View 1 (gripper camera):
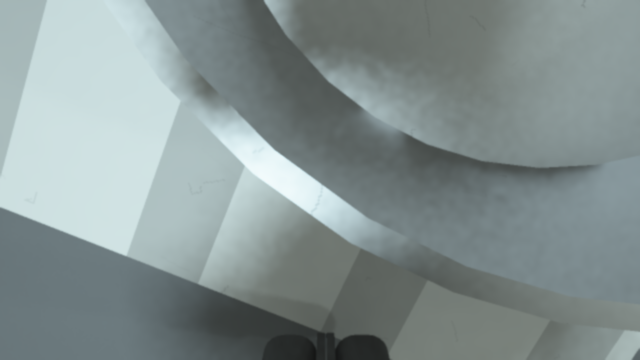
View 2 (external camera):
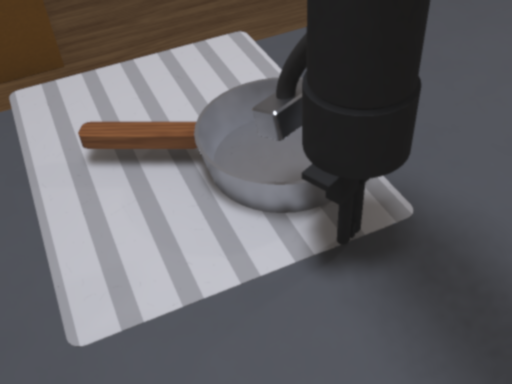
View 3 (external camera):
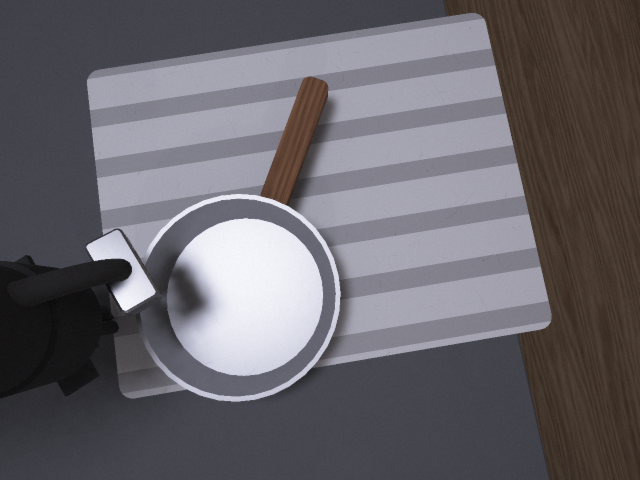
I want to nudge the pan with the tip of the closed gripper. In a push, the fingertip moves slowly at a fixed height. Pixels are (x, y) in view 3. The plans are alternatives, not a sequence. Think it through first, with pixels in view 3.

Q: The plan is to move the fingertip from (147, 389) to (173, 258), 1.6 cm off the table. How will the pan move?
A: Center of mass: (246, 286)
Looking along the push, its line passes 6.2 cm left of the center of mass.
Pushing on the left turns it clockwise.
Answer: It slides, and turns clockwise by about 35° (seen from above).

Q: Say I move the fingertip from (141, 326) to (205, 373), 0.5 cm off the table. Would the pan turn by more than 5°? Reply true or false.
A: Center of mass: (246, 286)
Looking along the push, its line passes 7.6 cm right of the center of mass.
Pushing on the right turns it counterclockwise.
Answer: true

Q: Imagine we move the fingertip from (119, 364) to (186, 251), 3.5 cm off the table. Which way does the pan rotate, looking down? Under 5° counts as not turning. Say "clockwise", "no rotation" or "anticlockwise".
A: Center of mass: (246, 286)
Looking along the push, its line passes 5.0 cm left of the center of mass.
Pushing on the left turns it clockwise.
Answer: clockwise

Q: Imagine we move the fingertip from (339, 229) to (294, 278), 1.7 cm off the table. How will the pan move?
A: Center of mass: (246, 286)
Looking along the push, its line passes 2.5 cm left of the center of mass.
Pushing on the left turns it clockwise.
Answer: It slides, and turns clockwise by about 10° (seen from above).

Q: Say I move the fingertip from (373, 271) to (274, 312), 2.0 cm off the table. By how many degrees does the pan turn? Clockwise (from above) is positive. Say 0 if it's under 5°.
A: Center of mass: (246, 286)
Looking along the push, its line passes 2.9 cm left of the center of mass.
Pushing on the left turns it clockwise.
Answer: 15
